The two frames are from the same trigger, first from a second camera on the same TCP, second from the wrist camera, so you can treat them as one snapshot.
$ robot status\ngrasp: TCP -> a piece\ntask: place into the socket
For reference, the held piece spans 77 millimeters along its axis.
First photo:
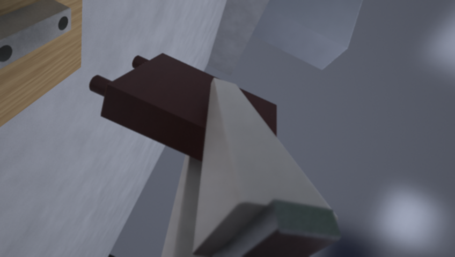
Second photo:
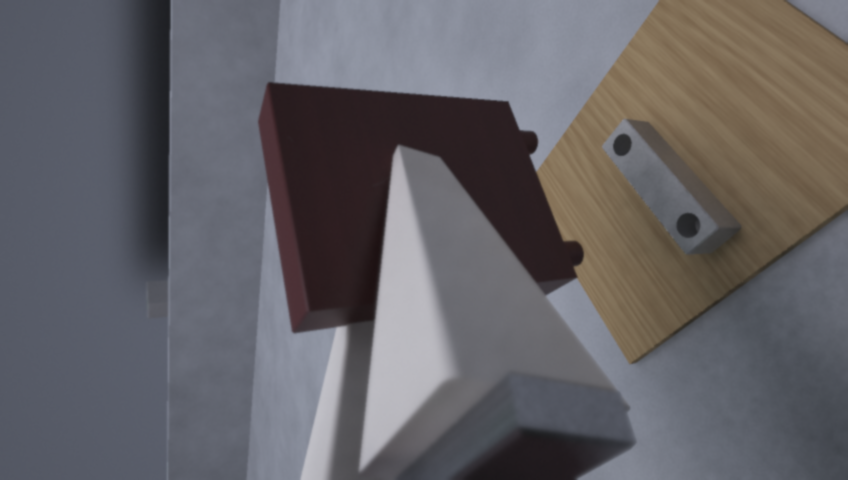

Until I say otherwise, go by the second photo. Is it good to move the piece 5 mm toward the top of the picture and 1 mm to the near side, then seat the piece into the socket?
No. Swing the piece's back end 2 degrees toward the top of the picture, pivoting on its tip. Twist it 14 degrees counterclockwise, as seen from its back end. Then make that move, and slide it straight in.

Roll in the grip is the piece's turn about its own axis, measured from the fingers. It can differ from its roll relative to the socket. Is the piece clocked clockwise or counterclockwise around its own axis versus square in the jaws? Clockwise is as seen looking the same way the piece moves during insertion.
clockwise

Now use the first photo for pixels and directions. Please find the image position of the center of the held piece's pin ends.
[116, 70]

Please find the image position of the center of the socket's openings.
[37, 36]

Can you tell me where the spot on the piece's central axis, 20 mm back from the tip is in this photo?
[157, 88]

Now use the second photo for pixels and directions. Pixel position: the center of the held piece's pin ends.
[552, 195]

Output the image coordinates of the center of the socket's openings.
[653, 182]

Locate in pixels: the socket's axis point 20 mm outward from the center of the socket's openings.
[609, 180]

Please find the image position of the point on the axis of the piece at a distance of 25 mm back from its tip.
[479, 197]

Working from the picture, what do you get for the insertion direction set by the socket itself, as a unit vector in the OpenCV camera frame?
[0.88, -0.01, 0.48]

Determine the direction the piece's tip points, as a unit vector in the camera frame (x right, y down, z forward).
[0.89, -0.05, 0.46]

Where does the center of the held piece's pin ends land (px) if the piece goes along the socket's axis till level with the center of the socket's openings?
[647, 197]

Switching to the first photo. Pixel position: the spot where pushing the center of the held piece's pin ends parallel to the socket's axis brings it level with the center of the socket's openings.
[32, 30]
